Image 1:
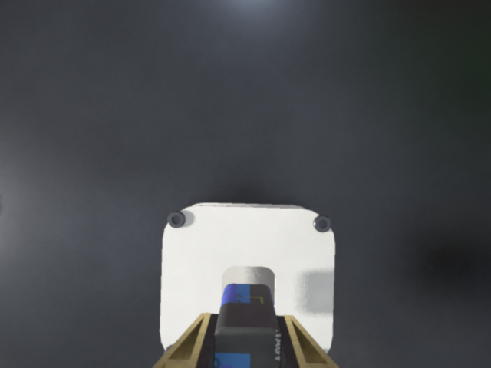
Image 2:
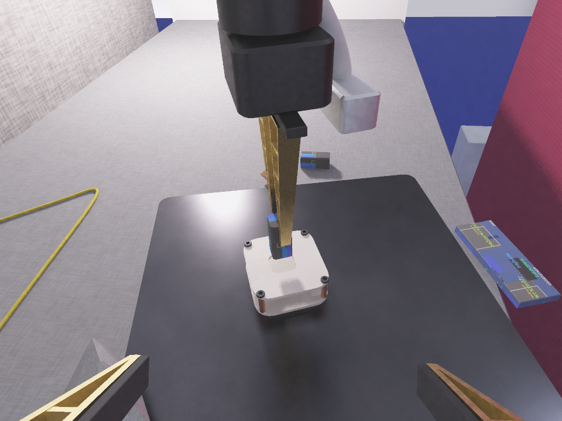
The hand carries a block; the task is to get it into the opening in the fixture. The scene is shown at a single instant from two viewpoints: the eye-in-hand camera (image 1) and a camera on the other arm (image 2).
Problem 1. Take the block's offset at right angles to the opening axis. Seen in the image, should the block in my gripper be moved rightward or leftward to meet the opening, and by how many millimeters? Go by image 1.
Rightward, 0.7 mm
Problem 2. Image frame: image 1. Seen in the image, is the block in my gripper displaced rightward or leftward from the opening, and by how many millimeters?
Leftward, 0.7 mm
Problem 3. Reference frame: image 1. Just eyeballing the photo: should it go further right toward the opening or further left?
It should go further right.
